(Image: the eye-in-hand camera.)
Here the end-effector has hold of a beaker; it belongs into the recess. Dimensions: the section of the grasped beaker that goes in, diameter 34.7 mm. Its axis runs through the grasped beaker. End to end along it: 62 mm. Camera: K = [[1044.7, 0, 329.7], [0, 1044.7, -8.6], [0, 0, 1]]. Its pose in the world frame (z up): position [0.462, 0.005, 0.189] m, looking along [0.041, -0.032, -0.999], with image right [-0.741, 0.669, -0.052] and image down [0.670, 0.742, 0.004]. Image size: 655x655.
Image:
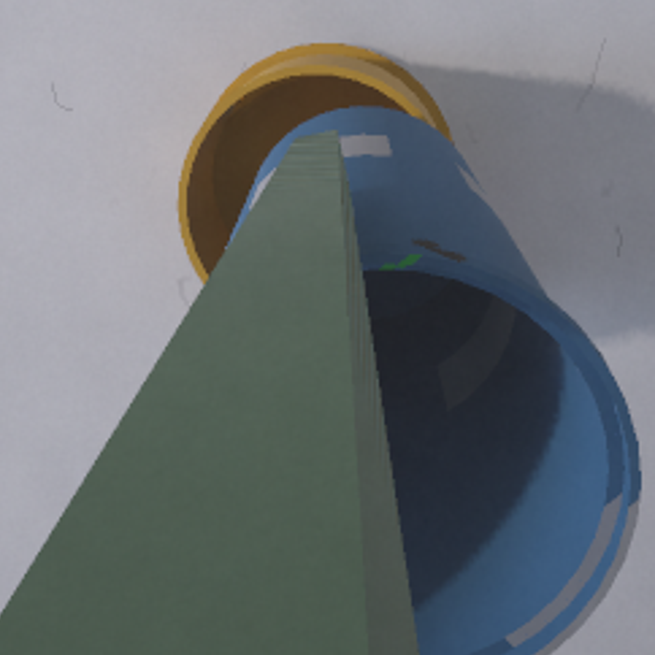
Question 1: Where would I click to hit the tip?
(364, 216)
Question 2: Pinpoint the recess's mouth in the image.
(316, 204)
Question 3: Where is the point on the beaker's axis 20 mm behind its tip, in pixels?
(368, 278)
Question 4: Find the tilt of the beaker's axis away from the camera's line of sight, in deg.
24
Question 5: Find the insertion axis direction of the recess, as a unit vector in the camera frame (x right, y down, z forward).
[0.05, 0.00, 1.00]
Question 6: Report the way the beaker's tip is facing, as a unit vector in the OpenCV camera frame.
[0.00, -0.20, 0.98]
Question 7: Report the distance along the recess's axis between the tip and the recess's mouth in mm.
Hard to tell when looking along the axis: about 0 to 10 mm. A look from the side would help.
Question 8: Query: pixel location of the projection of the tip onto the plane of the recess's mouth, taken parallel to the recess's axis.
(365, 210)
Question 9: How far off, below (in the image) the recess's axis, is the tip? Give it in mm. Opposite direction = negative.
+1
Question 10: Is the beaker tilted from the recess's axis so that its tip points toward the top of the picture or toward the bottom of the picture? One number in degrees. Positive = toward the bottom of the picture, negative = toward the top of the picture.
-11
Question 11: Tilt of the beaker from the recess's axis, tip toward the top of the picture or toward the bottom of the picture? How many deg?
11° up
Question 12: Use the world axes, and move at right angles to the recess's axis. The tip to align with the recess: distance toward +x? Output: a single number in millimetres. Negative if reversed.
+5
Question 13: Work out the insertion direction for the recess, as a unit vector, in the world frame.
[0.00, 0.00, -1.00]
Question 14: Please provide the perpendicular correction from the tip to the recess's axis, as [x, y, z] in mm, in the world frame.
[5.1, -5.7, 0.0]
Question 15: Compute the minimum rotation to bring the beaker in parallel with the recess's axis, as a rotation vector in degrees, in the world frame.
[10, -5, 0]
